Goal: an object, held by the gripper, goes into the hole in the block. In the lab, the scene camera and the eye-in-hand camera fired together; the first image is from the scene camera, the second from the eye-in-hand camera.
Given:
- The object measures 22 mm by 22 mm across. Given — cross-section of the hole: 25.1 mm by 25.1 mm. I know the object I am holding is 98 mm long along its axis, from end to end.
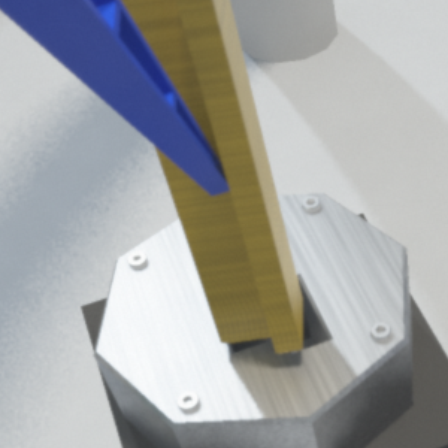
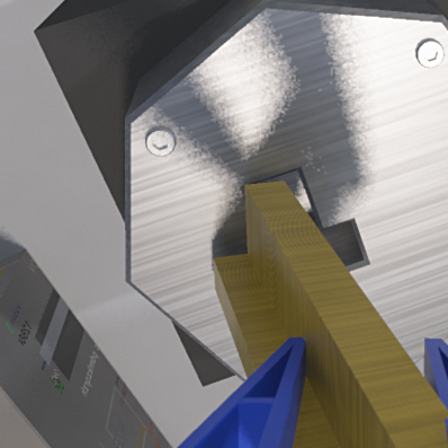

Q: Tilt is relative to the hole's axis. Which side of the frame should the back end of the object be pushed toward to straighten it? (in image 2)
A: Left
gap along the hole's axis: 3 mm
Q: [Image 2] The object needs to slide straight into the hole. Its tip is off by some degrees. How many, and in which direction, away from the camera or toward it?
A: 2 degrees, away from the camera.
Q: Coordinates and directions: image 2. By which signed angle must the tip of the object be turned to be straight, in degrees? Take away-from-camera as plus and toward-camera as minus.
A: -2°
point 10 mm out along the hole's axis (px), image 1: x=264, y=297
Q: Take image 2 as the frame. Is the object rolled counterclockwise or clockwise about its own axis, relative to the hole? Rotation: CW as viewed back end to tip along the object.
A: clockwise
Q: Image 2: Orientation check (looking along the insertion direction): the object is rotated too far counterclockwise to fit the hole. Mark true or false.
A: False
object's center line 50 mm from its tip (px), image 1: x=216, y=171
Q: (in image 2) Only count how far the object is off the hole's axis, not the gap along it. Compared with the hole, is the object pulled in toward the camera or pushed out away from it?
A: Pulled in
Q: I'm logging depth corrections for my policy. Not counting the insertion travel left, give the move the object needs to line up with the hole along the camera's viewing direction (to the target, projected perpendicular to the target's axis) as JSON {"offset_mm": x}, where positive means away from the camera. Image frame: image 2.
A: {"offset_mm": 2}
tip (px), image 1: x=262, y=331
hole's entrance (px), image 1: x=270, y=321
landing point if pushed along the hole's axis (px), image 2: x=264, y=226
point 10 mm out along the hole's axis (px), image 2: x=294, y=253
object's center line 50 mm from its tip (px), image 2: x=330, y=348
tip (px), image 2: x=265, y=231
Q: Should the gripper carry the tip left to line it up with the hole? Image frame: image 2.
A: no
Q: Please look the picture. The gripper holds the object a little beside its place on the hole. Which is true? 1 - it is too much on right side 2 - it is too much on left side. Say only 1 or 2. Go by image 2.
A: 2
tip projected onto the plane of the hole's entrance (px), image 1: x=264, y=337
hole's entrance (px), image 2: x=291, y=232
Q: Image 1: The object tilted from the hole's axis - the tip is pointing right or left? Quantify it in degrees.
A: right, 1°
